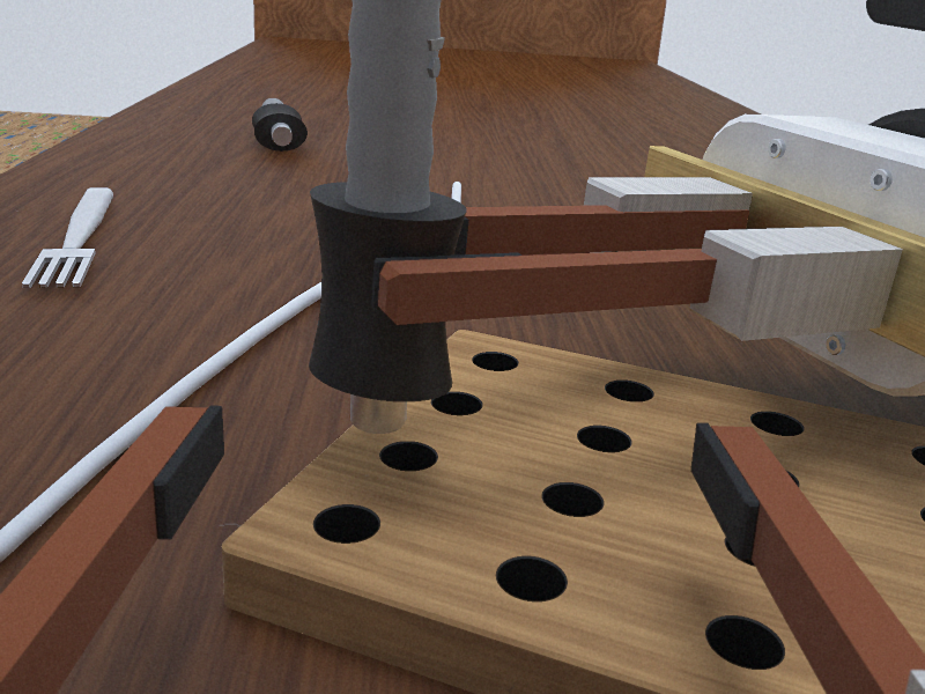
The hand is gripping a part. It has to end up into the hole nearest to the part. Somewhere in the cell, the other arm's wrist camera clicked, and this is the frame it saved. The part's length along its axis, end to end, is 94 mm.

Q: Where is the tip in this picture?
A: (378, 420)
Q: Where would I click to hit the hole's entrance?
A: (408, 455)
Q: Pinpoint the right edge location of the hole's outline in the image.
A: (436, 456)
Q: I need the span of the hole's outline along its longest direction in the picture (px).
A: 56 px
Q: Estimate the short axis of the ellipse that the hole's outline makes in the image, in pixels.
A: 29 px
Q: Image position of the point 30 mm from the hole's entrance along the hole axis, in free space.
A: (414, 332)
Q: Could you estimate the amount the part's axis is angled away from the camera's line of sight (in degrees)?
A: 60 degrees
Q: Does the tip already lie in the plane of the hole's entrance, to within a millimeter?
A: No
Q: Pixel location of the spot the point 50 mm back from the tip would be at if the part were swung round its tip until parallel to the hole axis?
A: (385, 193)
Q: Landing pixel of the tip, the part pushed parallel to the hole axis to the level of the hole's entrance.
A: (376, 460)
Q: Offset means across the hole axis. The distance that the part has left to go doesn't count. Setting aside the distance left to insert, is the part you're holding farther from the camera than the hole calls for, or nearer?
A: Nearer
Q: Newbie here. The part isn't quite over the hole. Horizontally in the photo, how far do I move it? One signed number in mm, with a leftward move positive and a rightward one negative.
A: -7.1 mm
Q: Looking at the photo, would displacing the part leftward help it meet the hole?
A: No
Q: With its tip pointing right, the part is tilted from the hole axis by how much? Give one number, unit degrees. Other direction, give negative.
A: -1
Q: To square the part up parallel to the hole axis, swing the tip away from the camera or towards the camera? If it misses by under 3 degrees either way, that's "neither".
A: neither
